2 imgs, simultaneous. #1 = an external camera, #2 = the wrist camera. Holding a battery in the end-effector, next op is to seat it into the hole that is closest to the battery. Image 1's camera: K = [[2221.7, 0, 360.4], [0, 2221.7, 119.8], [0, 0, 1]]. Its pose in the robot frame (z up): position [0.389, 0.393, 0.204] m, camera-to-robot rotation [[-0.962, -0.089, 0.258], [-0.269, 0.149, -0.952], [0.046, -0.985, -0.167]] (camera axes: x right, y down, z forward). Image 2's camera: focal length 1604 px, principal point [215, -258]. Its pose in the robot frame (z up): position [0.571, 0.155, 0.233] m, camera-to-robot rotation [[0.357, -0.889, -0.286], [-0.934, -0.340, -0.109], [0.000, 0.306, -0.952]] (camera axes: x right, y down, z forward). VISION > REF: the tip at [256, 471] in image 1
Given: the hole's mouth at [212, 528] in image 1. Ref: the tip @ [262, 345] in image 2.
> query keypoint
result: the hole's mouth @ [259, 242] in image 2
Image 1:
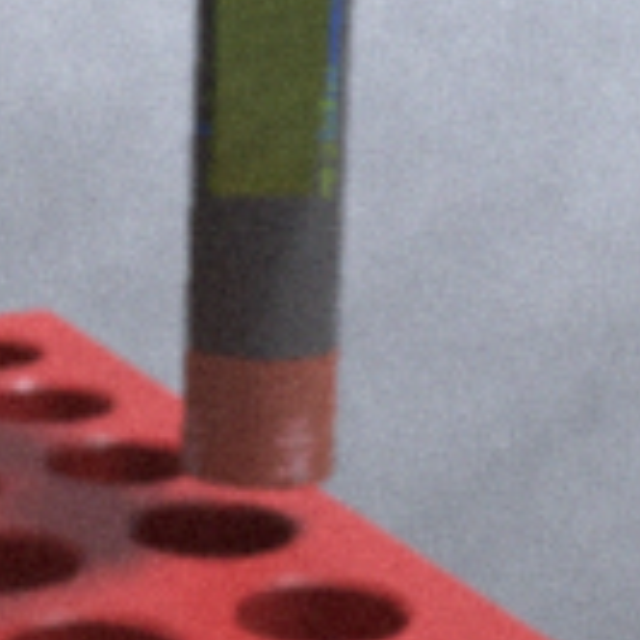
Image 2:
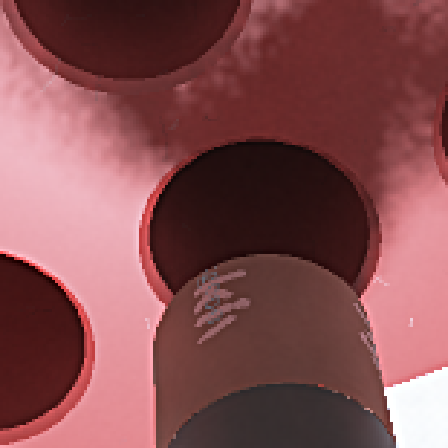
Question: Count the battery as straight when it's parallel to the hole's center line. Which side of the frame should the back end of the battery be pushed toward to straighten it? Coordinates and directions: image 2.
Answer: Left
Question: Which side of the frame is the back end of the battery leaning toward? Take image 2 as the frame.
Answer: Right
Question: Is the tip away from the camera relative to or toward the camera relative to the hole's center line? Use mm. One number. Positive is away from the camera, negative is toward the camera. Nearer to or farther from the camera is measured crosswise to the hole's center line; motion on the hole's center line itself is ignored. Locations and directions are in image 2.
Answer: 6
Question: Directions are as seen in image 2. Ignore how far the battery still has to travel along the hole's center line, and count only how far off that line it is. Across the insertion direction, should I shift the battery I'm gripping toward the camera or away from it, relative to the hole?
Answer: I should shift it toward the camera.
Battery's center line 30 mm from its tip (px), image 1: [264, 255]
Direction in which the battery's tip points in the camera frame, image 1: [-0.04, 0.99, 0.11]
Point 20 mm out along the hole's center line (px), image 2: [265, 380]
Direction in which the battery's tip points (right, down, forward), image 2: [-0.05, -0.31, 0.95]
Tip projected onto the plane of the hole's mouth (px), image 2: [260, 291]
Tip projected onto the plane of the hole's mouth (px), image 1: [254, 528]
